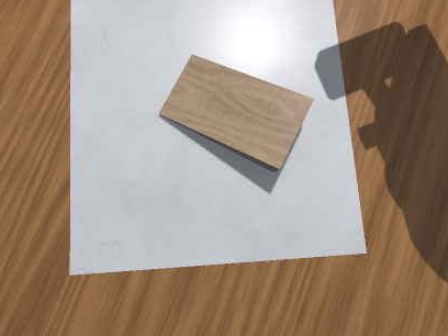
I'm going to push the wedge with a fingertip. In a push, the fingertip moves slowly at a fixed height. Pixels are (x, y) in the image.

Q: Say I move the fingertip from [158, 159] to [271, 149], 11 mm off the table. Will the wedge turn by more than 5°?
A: Yes
